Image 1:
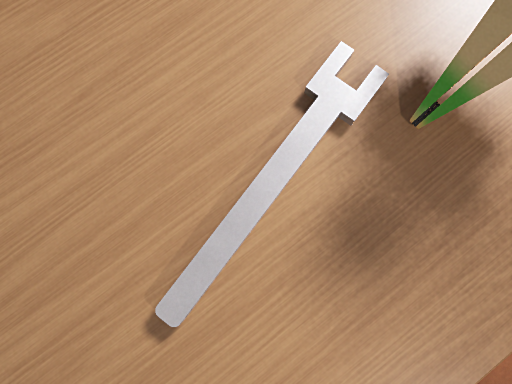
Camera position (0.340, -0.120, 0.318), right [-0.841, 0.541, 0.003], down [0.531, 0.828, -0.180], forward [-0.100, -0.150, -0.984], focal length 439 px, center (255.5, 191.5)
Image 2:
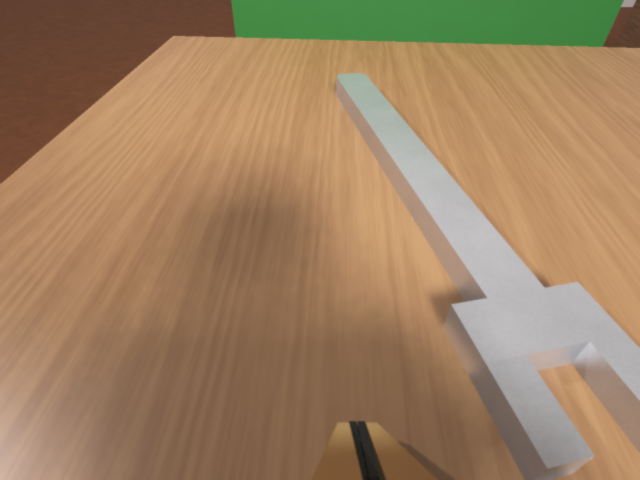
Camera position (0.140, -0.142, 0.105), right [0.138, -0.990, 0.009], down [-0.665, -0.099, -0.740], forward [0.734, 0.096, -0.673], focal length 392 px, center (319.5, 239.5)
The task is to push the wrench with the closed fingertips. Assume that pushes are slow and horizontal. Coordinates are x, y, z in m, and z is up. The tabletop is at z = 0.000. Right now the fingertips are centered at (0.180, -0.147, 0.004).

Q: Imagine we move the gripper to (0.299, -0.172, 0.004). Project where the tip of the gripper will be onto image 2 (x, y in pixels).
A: (428, 178)

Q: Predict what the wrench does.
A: It slides along with almost no turn.
